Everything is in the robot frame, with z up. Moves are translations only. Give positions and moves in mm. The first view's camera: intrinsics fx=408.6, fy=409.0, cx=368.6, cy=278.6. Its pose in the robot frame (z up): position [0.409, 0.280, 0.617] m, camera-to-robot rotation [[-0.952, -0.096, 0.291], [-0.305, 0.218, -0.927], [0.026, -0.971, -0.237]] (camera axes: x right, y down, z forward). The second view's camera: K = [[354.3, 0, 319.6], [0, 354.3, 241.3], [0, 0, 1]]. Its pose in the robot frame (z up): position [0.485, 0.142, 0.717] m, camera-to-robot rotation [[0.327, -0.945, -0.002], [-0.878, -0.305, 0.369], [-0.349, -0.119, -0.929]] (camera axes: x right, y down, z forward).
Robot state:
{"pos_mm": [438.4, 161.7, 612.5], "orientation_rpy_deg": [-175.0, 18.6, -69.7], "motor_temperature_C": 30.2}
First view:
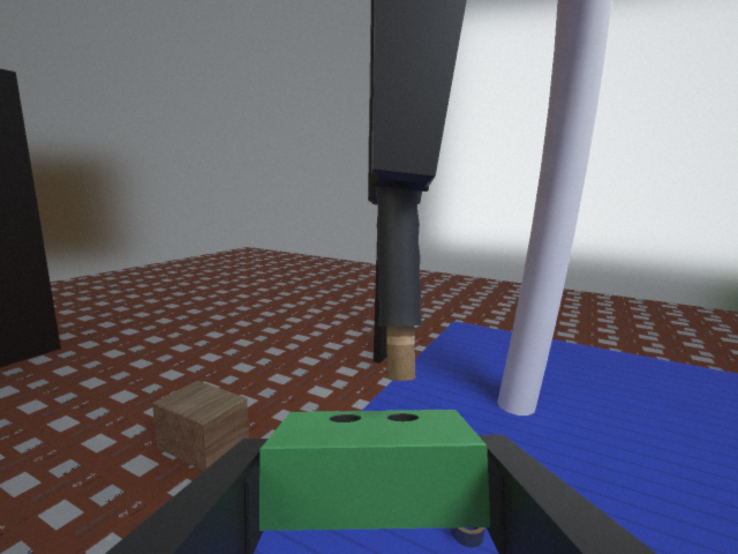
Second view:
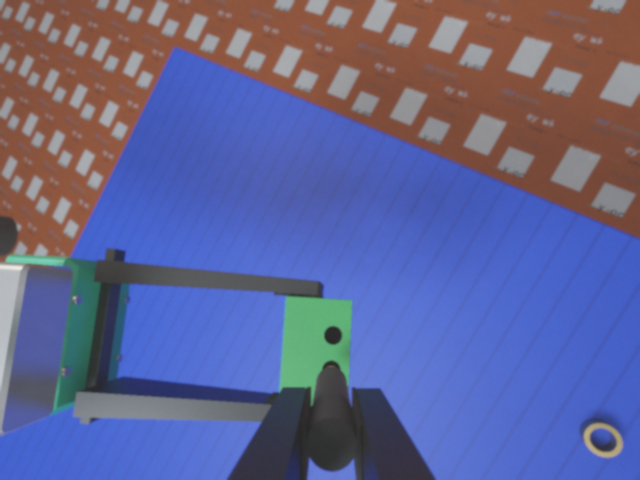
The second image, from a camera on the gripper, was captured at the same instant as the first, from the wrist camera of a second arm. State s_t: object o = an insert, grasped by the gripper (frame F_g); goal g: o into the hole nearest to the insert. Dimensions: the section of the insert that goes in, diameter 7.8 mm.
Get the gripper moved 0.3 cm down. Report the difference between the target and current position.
[0.0, 0.0, -3.0]
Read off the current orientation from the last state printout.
[-175.0, 18.6, -69.7]
